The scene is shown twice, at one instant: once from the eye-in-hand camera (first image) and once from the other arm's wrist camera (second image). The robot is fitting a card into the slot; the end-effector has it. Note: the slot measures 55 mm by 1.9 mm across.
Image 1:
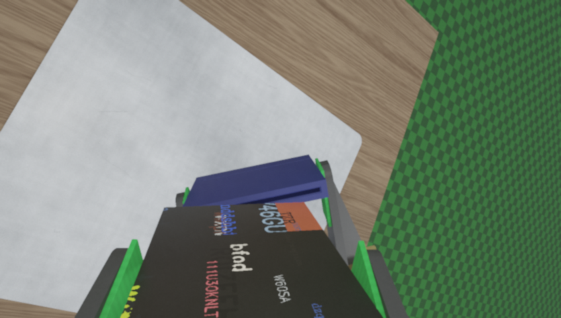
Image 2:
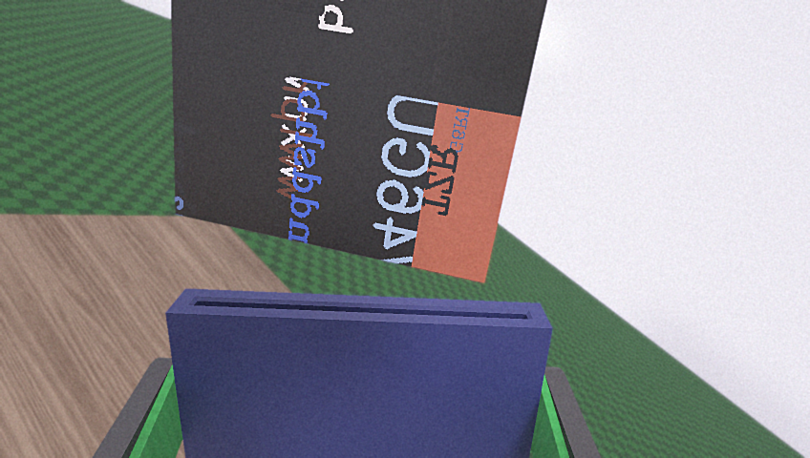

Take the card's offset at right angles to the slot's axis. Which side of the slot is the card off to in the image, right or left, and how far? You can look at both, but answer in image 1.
Left, 7.7 mm

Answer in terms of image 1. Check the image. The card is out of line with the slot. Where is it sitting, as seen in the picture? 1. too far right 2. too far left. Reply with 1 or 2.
2

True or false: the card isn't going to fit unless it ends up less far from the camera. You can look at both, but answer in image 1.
False

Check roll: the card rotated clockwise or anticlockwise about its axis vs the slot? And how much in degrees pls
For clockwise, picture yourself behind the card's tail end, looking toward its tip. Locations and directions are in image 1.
clockwise, 12 degrees

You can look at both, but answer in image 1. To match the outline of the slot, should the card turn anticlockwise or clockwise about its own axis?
anticlockwise

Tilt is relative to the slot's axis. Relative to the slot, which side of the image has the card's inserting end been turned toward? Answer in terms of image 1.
Left

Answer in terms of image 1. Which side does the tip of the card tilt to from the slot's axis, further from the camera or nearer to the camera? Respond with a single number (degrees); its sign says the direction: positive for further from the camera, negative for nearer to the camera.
+1

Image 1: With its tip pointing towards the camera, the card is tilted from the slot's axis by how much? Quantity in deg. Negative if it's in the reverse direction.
-1
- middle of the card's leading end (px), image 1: [236, 205]
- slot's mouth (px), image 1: [255, 203]
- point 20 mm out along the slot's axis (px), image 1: [256, 223]
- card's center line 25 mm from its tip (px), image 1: [240, 233]
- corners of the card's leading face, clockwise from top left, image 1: [168, 206], [300, 202], [300, 204], [168, 209]
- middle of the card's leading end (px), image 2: [323, 246]
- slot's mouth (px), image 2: [362, 307]
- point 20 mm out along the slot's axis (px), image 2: [365, 192]
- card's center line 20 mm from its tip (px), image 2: [334, 127]
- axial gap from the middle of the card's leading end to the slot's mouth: 8.8 mm
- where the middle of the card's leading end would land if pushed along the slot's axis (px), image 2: [324, 293]
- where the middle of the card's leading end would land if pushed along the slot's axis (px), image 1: [237, 197]

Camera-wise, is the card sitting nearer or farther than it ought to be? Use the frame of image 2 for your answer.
farther
